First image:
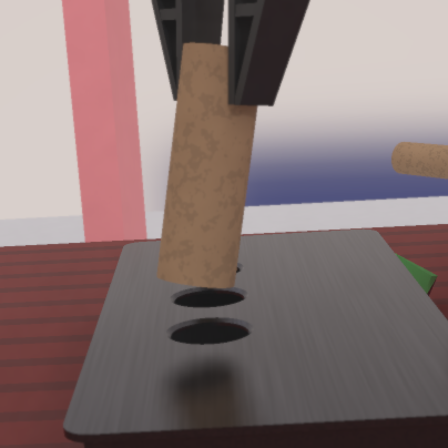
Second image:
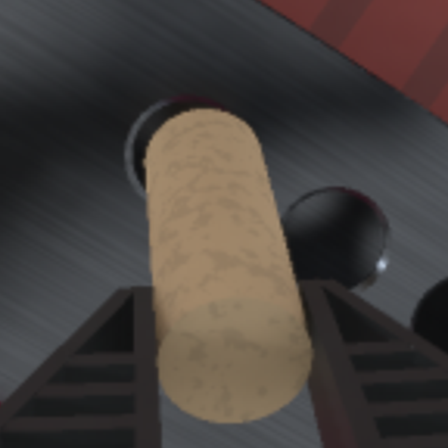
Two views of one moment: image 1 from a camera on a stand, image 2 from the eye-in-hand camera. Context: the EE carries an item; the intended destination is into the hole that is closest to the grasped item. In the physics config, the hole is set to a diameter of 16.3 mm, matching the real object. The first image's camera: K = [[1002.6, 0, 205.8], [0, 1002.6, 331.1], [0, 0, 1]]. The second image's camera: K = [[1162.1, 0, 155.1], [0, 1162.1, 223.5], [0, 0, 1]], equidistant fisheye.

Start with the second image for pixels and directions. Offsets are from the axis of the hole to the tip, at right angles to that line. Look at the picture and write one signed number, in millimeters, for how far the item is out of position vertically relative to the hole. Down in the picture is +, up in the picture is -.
-1.6 mm
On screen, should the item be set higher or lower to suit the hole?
lower
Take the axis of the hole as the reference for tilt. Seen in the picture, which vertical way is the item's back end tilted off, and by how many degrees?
Down, 13°
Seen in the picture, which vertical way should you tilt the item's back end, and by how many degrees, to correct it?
Up, 13°
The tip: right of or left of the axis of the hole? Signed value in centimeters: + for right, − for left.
0.17
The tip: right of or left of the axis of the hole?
Right
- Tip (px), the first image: (195, 280)
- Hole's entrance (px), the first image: (209, 330)
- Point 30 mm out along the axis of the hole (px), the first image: (201, 186)
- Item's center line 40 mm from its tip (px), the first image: (220, 81)
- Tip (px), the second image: (203, 162)
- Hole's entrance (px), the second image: (187, 156)
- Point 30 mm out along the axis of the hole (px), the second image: (199, 213)
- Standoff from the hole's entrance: 1.06 cm
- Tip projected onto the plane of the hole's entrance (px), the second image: (199, 145)
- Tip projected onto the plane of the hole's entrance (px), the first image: (198, 330)
